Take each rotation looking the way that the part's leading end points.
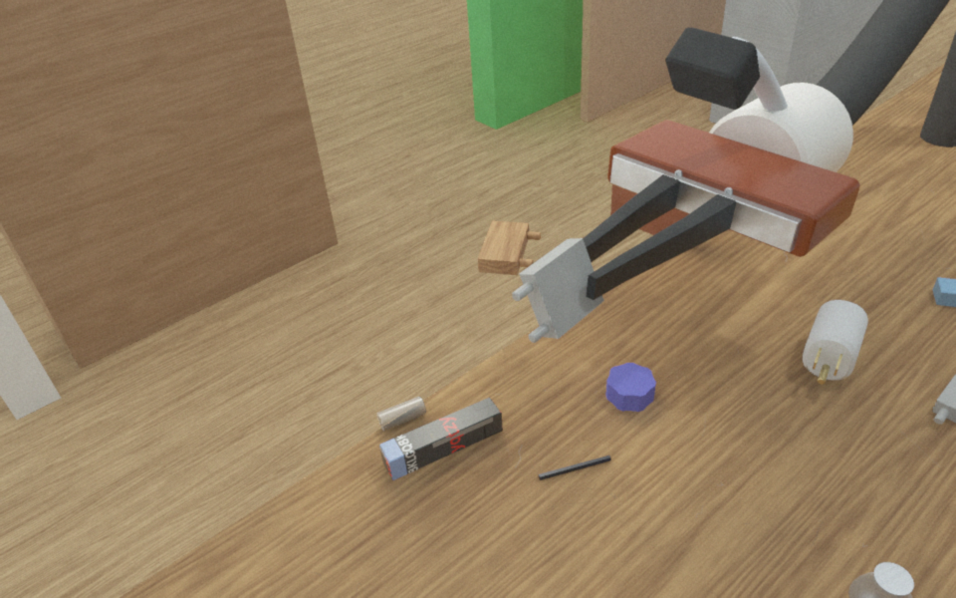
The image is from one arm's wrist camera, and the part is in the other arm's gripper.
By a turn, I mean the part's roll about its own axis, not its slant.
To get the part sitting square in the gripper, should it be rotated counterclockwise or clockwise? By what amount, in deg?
Counterclockwise, 25.3 degrees
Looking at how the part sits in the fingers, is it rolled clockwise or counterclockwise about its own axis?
Clockwise
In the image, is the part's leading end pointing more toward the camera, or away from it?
Toward
